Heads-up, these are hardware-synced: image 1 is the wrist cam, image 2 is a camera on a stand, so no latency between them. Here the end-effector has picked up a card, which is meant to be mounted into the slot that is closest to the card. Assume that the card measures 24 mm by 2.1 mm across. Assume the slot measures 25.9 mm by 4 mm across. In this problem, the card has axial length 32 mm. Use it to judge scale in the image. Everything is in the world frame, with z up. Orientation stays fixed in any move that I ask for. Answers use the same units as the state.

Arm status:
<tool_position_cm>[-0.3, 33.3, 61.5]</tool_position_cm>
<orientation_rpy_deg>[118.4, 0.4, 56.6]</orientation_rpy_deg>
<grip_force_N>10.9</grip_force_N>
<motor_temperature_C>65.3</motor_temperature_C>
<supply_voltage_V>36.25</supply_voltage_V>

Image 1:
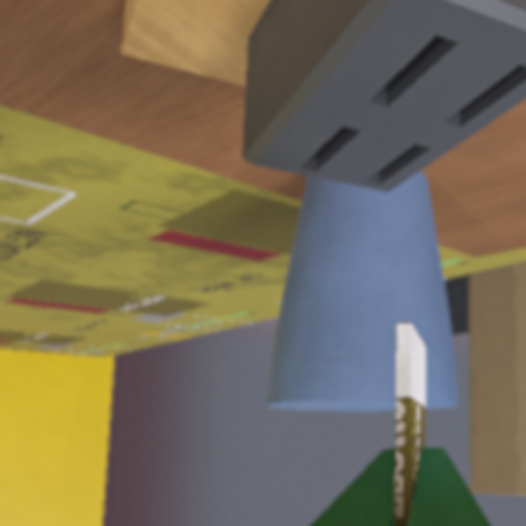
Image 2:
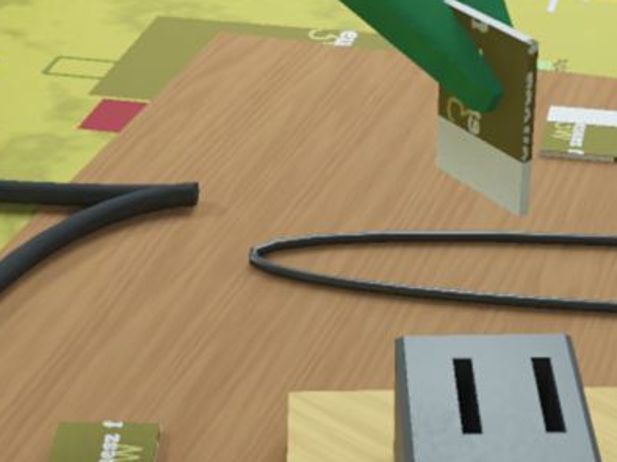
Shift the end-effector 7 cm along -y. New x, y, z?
[-0.3, 26.3, 61.5]
